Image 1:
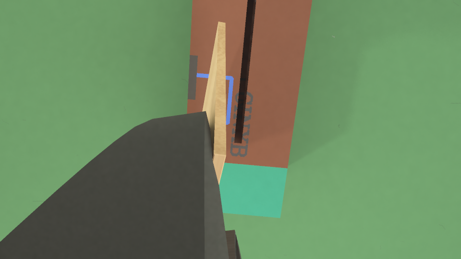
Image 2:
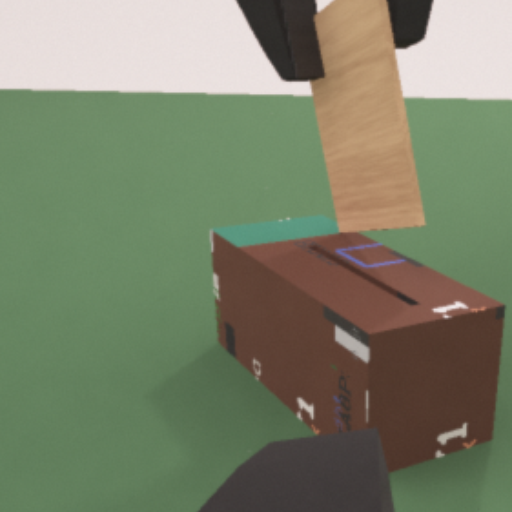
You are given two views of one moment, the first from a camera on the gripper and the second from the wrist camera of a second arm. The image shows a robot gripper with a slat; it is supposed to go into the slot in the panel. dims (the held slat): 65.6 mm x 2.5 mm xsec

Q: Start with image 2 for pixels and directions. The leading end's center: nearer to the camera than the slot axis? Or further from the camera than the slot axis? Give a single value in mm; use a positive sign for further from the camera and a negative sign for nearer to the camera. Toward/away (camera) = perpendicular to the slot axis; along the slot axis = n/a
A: 17.4

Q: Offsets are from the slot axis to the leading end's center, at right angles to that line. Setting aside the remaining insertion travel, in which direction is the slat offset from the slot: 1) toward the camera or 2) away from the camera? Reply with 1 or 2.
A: 2

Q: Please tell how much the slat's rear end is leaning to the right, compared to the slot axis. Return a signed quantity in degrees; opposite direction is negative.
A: -12

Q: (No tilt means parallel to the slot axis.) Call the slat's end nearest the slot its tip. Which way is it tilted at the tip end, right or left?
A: right

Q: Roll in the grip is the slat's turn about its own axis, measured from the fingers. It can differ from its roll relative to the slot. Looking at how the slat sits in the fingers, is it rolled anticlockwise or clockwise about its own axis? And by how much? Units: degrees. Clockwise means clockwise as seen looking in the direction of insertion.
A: 20 deg clockwise

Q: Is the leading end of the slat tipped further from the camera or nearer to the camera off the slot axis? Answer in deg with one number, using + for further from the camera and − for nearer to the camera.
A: -13

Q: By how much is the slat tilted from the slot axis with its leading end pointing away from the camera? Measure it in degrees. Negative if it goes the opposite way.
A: -13

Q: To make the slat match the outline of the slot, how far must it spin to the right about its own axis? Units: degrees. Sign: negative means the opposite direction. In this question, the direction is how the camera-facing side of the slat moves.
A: 6

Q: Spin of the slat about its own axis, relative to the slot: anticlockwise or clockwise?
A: Clockwise
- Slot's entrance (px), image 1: [245, 69]
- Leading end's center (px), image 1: [207, 99]
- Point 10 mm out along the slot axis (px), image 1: [245, 73]
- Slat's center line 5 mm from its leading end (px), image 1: [207, 105]
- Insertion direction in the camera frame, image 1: [0.03, -0.32, 0.95]
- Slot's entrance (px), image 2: [358, 272]
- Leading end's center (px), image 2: [378, 229]
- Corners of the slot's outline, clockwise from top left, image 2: [307, 246], [315, 245], [421, 303], [411, 305]
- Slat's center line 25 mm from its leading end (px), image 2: [364, 154]
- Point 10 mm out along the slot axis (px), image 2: [359, 242]
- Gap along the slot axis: 9.6 mm
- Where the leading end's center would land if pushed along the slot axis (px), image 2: [377, 256]
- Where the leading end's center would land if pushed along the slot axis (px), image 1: [209, 93]

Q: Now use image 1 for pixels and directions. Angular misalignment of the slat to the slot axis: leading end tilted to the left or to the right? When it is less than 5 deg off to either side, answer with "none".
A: none

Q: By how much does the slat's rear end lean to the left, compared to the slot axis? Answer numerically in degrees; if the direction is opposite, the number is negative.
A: -2
